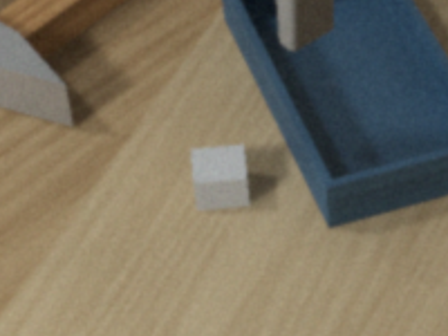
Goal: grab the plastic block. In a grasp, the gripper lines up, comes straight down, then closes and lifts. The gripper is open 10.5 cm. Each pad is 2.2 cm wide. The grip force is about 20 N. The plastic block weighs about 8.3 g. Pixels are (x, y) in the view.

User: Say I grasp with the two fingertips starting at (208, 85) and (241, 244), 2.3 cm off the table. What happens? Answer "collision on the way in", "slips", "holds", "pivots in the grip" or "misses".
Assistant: misses
